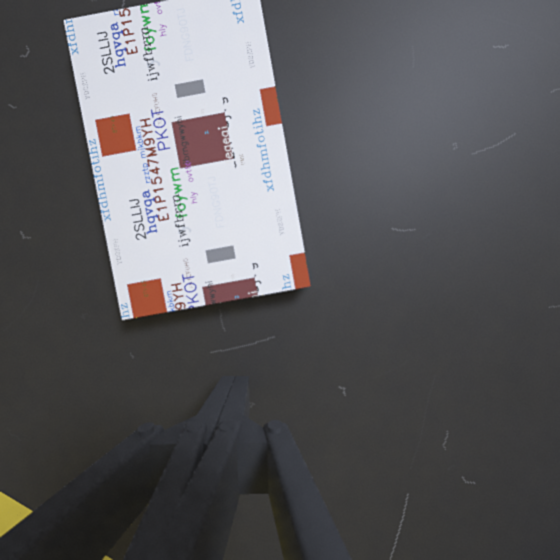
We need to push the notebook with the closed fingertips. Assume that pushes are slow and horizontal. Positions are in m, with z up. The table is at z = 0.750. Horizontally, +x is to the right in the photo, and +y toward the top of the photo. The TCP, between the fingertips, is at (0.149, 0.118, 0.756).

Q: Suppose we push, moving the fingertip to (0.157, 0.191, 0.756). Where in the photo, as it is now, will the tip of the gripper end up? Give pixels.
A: (251, 239)

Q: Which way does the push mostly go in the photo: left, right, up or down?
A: up

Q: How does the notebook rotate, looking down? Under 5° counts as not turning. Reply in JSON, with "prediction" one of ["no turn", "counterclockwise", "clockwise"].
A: {"prediction": "counterclockwise"}

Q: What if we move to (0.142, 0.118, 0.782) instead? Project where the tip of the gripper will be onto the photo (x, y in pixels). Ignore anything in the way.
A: (203, 425)

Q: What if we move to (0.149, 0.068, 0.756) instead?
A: (236, 494)

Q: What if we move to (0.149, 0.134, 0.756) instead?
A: (235, 360)

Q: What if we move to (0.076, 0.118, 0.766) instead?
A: (65, 403)

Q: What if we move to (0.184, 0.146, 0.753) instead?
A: (307, 333)

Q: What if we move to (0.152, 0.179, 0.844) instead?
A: (117, 240)
